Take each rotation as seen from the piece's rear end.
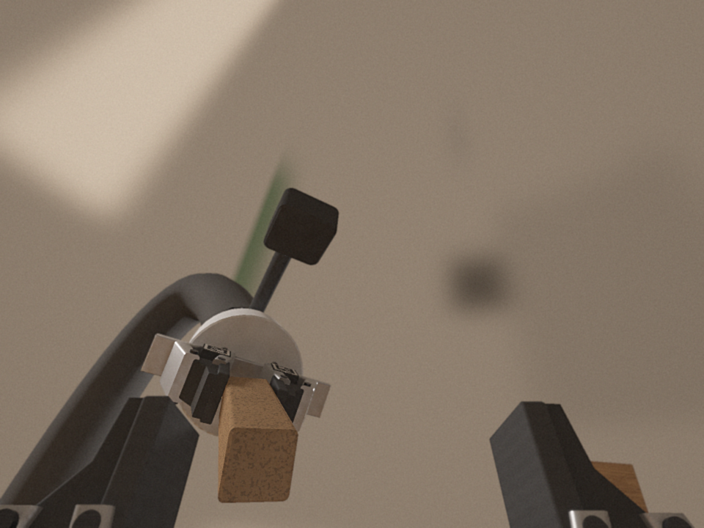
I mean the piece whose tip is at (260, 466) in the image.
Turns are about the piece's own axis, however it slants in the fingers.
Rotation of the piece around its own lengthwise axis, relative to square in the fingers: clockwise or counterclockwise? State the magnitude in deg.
11 degrees clockwise
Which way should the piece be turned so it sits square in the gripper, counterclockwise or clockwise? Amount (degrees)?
11 degrees counterclockwise
